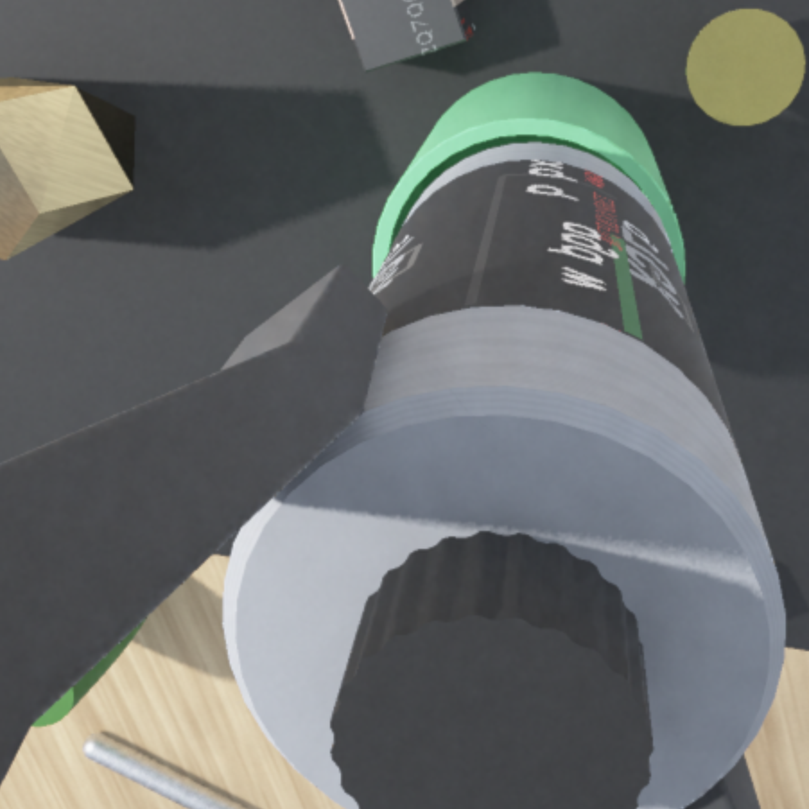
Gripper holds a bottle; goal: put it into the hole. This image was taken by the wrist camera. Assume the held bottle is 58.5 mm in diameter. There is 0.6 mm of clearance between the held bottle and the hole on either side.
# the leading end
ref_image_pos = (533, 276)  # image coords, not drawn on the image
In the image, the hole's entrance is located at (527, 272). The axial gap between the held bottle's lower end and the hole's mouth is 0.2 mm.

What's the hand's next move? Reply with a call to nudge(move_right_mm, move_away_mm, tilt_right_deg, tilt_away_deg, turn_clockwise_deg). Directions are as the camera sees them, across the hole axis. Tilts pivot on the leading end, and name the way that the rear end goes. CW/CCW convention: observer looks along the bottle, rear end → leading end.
nudge(-1.3, -0.5, 0, 0, 0)
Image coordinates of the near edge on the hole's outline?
(541, 135)
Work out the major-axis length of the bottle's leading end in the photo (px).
257 px
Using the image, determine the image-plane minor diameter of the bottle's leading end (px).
240 px
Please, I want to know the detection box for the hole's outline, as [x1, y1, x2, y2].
[387, 134, 669, 399]
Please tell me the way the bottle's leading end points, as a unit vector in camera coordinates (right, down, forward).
[0.05, -0.29, 0.95]
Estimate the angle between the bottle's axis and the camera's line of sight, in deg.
20°
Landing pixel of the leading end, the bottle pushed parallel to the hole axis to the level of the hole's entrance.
(533, 275)
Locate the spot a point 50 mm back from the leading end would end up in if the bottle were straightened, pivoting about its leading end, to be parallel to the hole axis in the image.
(523, 383)
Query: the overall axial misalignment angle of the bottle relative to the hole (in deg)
0°
